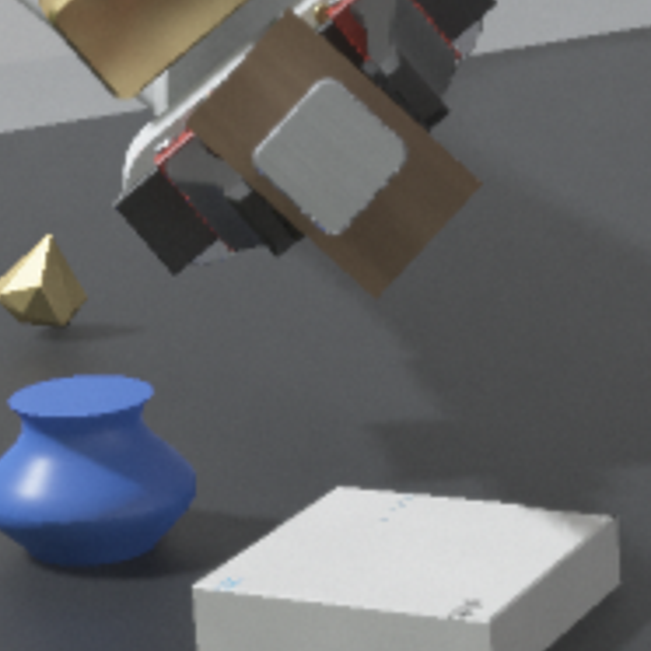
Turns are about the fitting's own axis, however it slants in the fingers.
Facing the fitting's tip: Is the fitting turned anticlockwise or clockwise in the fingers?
anticlockwise
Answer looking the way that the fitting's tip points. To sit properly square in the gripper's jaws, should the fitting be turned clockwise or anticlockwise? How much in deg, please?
7° anticlockwise
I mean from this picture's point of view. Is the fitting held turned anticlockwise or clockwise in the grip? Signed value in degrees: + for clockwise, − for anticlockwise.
-7
